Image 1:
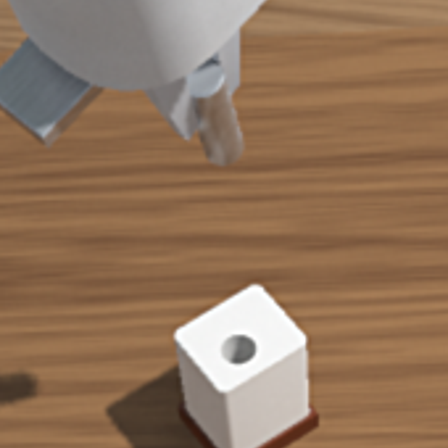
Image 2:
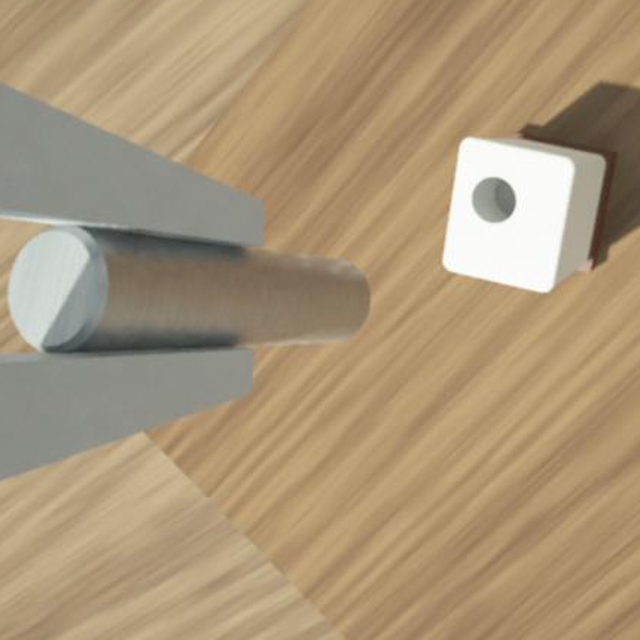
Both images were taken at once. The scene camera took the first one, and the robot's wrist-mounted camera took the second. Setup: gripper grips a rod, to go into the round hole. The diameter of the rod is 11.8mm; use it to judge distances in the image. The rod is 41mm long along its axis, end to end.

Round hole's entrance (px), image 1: x=238, y=349
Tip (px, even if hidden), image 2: x=337, y=300
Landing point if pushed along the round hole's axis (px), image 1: x=242, y=325
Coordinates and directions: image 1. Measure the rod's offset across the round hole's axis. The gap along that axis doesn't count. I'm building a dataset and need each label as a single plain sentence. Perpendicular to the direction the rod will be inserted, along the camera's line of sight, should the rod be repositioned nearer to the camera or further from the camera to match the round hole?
It should be repositioned nearer to the camera.
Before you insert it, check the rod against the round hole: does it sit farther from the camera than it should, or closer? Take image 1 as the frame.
Farther
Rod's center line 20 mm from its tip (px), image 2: x=229, y=296
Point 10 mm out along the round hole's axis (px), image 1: x=236, y=331
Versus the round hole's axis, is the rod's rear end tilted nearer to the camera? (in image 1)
Yes
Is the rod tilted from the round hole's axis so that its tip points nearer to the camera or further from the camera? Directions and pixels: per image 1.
Further
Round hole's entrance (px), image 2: x=493, y=200
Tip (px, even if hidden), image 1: x=224, y=148
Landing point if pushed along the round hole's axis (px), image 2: x=517, y=231
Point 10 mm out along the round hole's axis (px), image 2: x=480, y=203
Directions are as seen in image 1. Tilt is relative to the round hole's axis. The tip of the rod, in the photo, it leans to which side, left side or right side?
right
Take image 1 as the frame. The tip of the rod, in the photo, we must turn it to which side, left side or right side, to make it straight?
left
